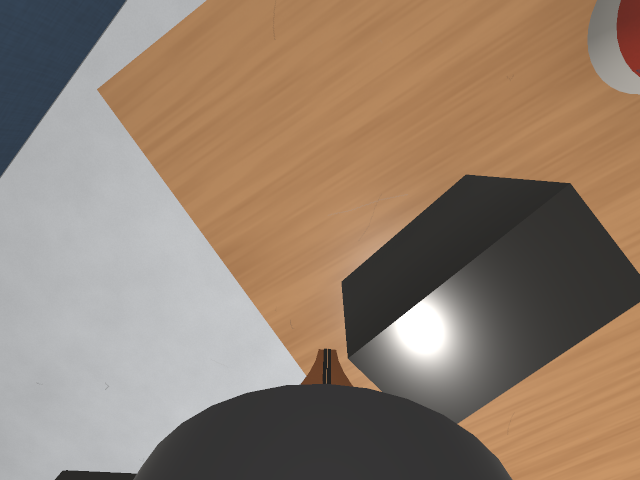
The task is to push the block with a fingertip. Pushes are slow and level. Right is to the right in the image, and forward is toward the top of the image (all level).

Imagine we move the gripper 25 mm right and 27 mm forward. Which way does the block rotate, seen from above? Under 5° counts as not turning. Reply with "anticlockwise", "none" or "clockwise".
clockwise
